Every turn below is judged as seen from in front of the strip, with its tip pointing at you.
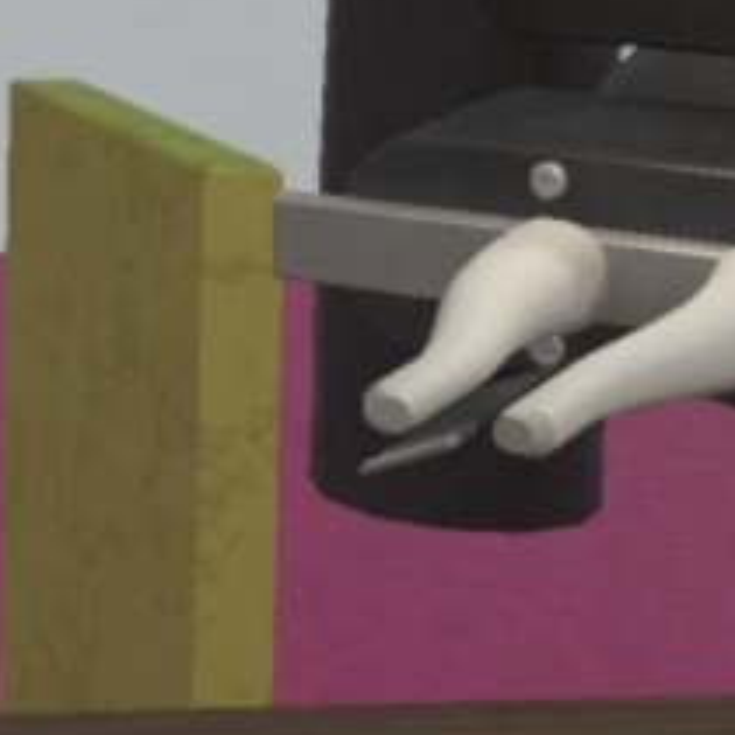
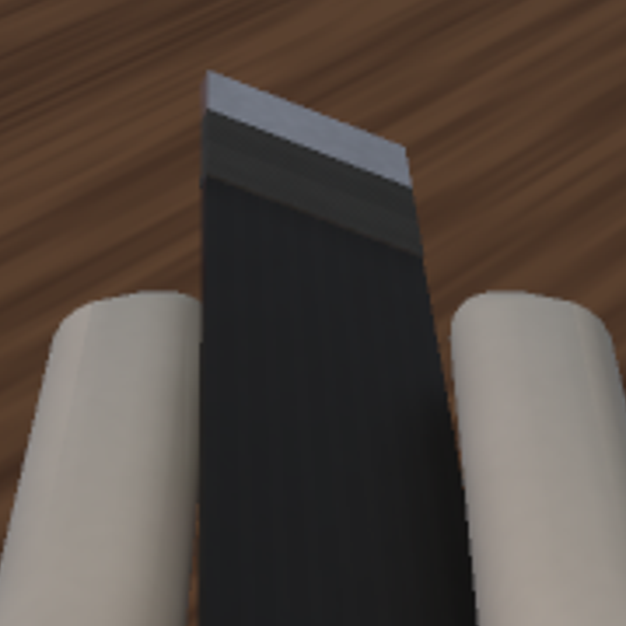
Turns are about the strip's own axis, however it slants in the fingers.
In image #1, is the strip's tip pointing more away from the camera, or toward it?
toward
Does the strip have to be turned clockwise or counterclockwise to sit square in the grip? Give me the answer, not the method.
clockwise
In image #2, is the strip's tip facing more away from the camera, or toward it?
away
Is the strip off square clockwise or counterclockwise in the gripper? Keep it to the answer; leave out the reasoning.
counterclockwise
